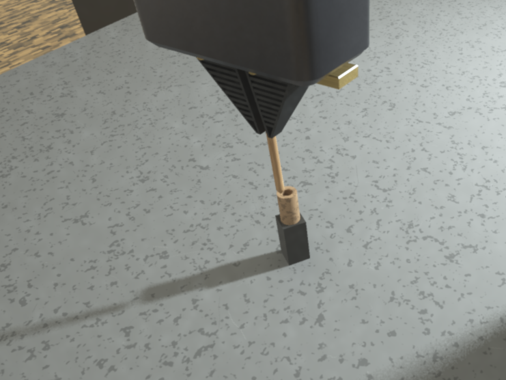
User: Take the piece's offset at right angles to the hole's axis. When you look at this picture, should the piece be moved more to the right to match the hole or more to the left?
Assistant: right

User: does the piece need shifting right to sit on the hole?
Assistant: yes

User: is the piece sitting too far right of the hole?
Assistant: no

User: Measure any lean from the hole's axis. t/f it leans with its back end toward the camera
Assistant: false

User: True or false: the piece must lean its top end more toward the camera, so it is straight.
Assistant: True

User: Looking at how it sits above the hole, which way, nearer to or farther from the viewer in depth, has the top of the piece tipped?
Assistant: Away from the viewer

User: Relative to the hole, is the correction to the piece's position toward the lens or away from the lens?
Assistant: Away from the lens

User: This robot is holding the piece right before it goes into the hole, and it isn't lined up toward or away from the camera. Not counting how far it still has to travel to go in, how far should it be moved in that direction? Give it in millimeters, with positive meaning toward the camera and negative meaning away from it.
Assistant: -4 mm

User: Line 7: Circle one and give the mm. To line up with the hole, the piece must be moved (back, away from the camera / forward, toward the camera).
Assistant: Back, away from the camera, 4 mm
